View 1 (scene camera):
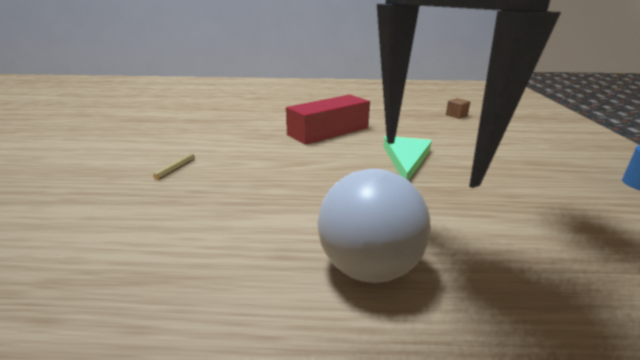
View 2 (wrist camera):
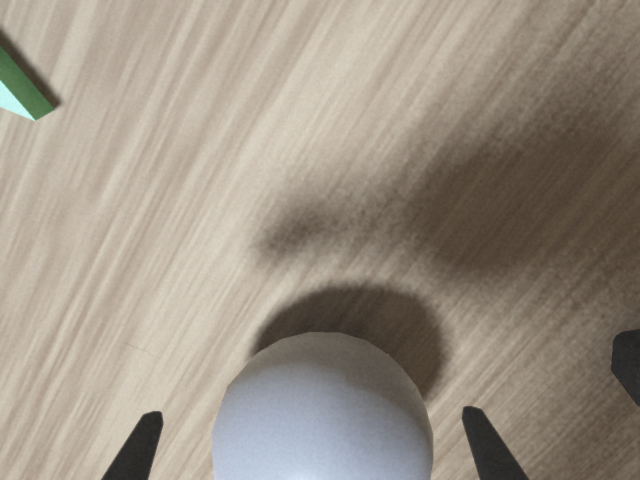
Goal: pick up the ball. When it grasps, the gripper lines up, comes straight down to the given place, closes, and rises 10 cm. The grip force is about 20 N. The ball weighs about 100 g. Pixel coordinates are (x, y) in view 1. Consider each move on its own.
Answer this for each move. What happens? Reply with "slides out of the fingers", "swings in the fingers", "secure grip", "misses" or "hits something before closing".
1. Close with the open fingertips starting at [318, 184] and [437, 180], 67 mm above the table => slides out of the fingers
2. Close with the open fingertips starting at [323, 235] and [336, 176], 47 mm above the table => slides out of the fingers
